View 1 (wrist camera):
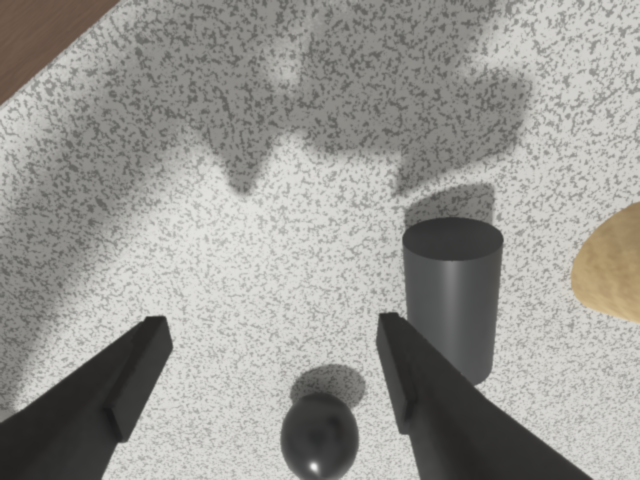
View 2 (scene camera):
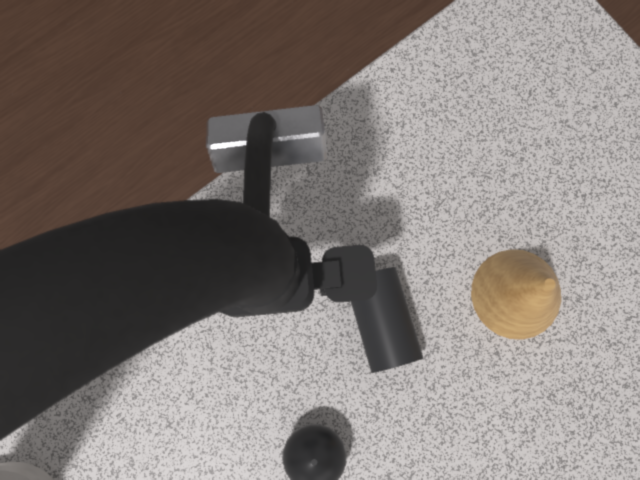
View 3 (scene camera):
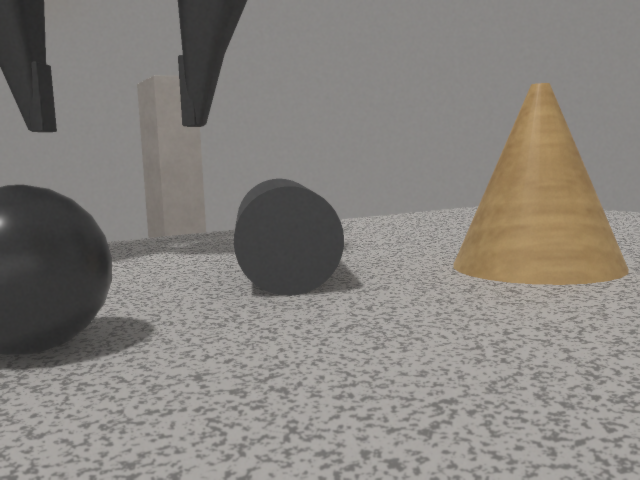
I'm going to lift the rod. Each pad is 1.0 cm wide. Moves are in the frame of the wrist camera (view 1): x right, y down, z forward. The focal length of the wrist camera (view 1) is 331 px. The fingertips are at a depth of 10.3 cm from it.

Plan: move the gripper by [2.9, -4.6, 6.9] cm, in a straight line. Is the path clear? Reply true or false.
false
